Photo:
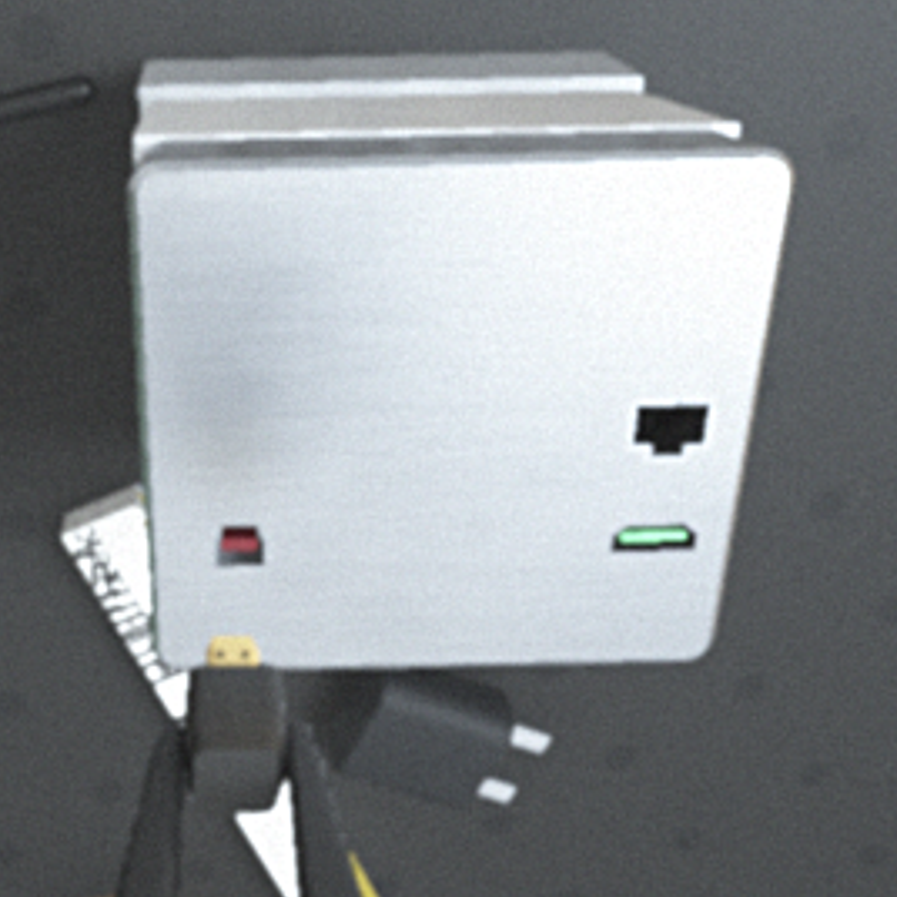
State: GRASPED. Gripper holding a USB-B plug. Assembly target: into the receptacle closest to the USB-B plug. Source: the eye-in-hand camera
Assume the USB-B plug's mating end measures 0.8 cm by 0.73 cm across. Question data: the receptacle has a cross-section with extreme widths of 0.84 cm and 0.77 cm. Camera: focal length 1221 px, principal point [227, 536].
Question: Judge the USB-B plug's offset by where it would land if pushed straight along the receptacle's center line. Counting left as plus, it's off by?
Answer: 2 mm
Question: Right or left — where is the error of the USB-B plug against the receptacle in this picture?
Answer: Left
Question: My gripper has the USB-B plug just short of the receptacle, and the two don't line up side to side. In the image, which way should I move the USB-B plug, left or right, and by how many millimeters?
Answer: Right, 2 mm
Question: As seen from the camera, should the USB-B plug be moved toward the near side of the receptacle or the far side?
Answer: near
